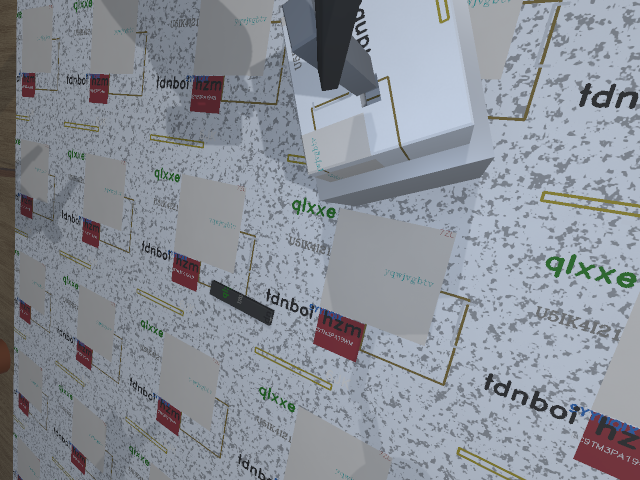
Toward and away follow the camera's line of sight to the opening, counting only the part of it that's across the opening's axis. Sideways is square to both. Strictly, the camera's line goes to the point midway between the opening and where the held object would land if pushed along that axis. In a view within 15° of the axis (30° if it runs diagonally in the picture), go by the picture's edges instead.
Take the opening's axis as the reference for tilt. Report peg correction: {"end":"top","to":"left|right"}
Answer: {"end":"top","to":"right"}

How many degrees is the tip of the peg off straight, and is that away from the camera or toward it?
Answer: 4°, away from the camera

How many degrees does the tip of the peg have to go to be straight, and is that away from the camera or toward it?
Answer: 4°, toward the camera

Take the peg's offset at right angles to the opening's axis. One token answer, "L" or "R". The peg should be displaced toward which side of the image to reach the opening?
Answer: L

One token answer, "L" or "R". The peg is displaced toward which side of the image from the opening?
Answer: R
